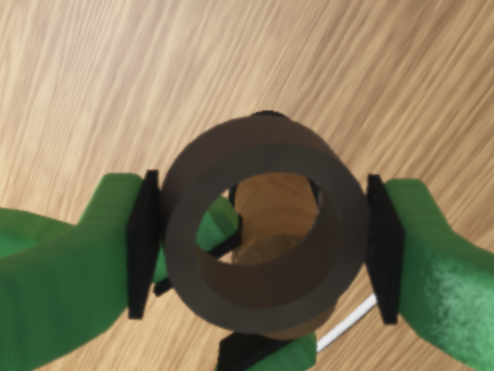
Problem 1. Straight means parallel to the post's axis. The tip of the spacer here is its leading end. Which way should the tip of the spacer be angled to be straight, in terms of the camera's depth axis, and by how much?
Away from the camera, 10.9°

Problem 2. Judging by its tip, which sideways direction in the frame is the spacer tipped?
Left

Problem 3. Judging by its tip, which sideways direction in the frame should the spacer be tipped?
Right

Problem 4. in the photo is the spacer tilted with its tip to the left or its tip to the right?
left

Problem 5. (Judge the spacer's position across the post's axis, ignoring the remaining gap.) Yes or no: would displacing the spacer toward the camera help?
No

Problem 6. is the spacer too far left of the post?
yes
